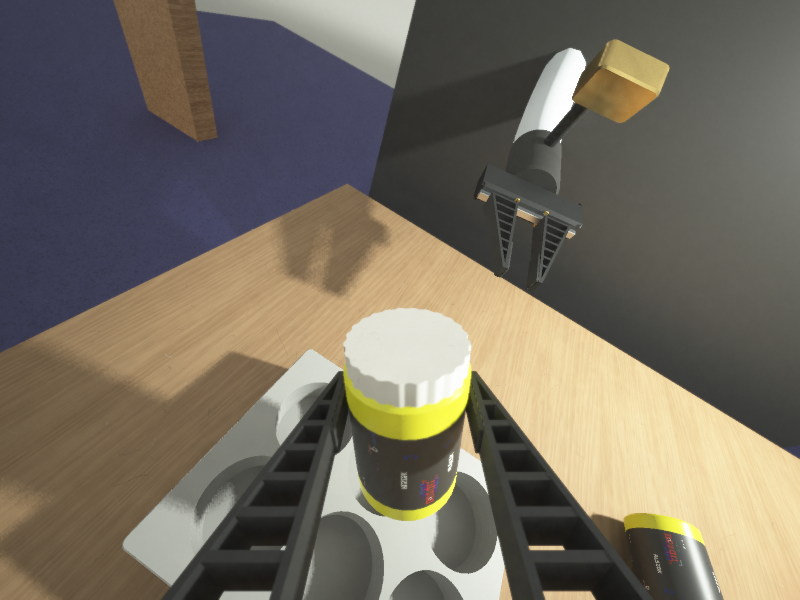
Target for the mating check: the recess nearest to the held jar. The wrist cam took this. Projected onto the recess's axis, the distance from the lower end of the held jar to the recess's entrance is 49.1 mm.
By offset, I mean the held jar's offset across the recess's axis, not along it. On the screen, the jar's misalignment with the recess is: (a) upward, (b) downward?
(b) downward
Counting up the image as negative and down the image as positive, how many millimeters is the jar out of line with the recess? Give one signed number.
+8.4 mm
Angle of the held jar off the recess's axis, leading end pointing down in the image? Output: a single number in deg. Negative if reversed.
21
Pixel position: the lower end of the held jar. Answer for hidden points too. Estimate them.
[407, 467]
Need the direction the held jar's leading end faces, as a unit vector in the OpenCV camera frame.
[0.00, 0.88, 0.48]
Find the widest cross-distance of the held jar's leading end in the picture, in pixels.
91
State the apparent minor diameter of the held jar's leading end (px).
90
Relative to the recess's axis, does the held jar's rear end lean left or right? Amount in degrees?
17° left
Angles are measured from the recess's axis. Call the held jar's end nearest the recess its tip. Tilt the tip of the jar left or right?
Left
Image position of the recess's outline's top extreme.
[389, 425]
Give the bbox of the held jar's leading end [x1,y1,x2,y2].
[362, 428, 452, 518]
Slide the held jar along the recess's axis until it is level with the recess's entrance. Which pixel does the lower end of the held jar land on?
[386, 480]
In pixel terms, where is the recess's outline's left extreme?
[348, 464]
